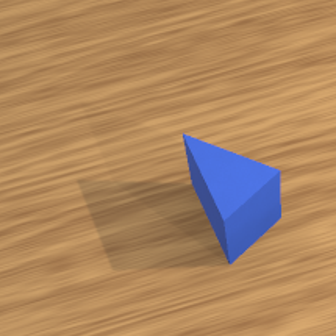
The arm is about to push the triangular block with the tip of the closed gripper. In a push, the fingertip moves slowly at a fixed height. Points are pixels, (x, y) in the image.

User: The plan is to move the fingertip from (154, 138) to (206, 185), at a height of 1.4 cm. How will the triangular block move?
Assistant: It slides along with almost no turn.
